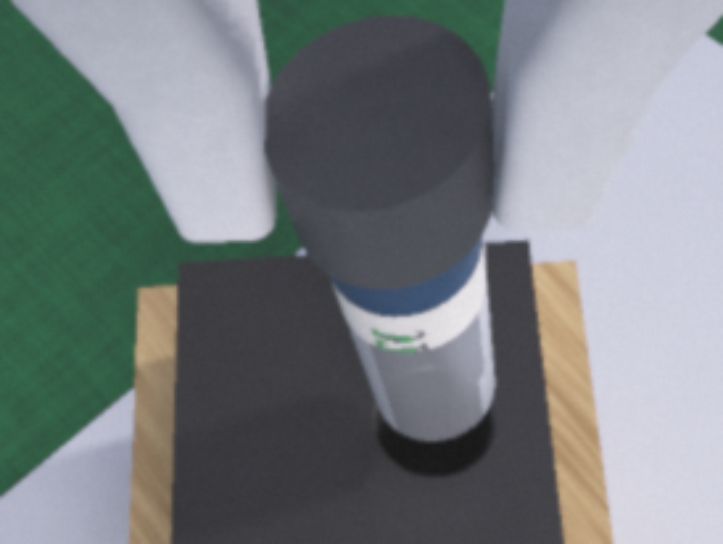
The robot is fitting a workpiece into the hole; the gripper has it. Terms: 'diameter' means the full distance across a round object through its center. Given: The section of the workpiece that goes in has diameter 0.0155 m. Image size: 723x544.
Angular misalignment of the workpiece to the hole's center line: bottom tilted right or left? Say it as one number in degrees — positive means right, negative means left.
+7

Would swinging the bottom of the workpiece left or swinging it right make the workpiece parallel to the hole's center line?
Left

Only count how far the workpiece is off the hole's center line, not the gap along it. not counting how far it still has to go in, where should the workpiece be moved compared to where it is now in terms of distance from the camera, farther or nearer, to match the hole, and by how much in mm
nearer, 1 mm

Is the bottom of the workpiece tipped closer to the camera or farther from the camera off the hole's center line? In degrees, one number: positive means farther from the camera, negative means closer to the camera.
+3

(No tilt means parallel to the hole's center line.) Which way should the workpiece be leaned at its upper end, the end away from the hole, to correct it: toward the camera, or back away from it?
Back away from it

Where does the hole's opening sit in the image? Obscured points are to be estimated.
(433, 420)

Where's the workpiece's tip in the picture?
(434, 388)

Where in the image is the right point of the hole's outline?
(492, 425)

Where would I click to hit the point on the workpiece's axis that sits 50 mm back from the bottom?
(379, 142)

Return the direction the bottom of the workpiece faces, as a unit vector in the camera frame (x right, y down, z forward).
[0.21, 0.29, 0.93]

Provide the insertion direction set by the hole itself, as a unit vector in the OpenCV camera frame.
[0.08, 0.33, 0.94]

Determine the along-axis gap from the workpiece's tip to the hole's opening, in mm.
8 mm

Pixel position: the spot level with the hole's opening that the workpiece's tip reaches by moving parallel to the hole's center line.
(432, 414)

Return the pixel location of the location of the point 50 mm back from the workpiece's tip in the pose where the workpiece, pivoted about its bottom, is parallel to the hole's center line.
(460, 117)

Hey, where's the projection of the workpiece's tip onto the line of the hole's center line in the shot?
(436, 394)

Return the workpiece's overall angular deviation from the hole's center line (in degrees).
8 deg
